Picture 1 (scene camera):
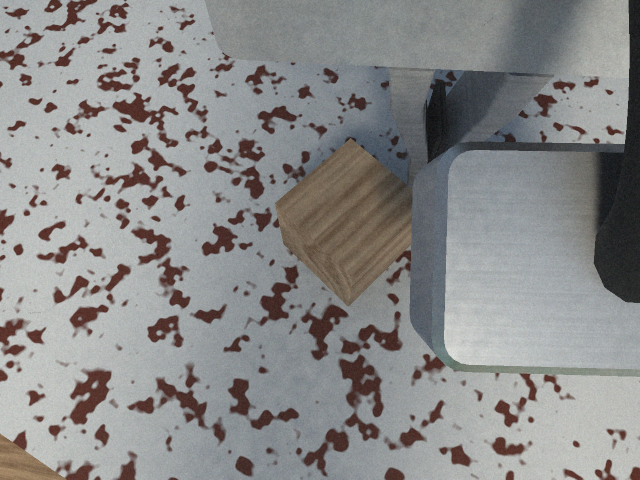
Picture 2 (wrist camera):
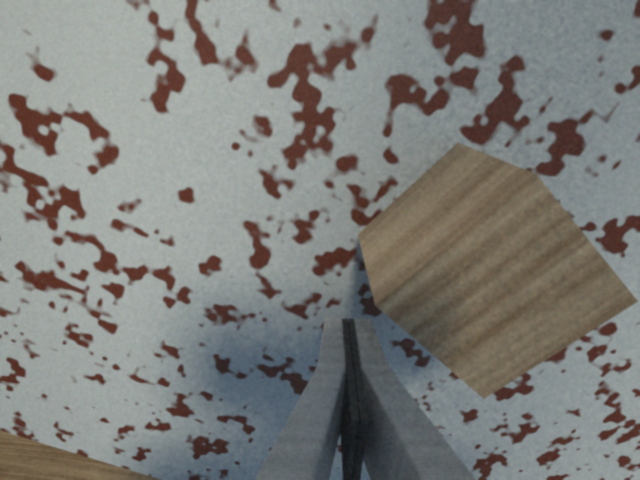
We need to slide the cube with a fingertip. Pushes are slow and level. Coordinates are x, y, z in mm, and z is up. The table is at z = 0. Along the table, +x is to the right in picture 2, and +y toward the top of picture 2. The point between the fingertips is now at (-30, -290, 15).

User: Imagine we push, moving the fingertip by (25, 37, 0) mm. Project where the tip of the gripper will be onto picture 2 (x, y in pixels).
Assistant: (449, 236)

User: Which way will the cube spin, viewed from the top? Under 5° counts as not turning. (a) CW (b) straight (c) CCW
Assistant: a
